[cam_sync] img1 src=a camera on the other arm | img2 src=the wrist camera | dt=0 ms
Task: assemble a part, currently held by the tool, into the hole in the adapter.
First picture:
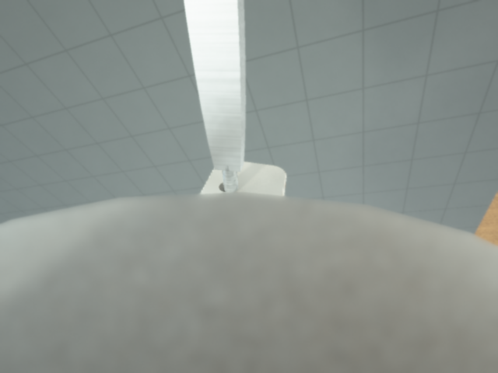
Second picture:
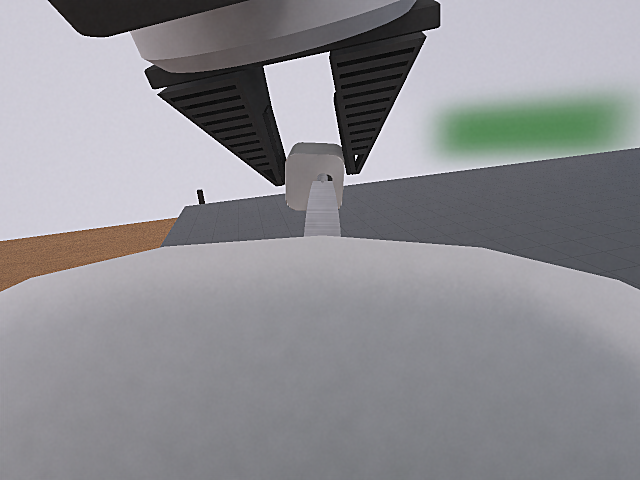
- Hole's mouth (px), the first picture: (226, 186)
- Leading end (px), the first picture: (231, 188)
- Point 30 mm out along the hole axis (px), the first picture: (218, 68)
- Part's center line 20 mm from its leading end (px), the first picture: (224, 114)
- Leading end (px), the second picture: (322, 178)
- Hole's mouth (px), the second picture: (326, 180)
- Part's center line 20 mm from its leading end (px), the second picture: (322, 205)
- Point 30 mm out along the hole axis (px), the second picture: (322, 216)
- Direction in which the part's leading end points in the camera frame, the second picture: [0.01, -0.56, 0.83]
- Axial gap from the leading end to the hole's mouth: 0.3 mm
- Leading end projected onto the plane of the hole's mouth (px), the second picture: (322, 177)
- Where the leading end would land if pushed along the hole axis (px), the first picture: (231, 189)
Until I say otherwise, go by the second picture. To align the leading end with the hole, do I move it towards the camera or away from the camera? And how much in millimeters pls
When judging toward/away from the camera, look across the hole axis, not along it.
Away, 0.7 mm
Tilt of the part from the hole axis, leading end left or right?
Left
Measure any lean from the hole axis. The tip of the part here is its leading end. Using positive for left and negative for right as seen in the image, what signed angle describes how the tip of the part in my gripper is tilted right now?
3°
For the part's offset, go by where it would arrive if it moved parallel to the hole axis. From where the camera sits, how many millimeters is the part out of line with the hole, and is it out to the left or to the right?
1.5 mm, to the left
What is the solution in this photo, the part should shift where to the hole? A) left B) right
B
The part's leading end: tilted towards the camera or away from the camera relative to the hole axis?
Towards
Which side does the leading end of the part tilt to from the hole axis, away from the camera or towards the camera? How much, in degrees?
Towards, 4°
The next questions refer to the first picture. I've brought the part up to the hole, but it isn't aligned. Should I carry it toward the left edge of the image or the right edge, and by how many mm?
The left edge, 1.1 mm
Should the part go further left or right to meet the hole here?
left
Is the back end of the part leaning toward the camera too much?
No
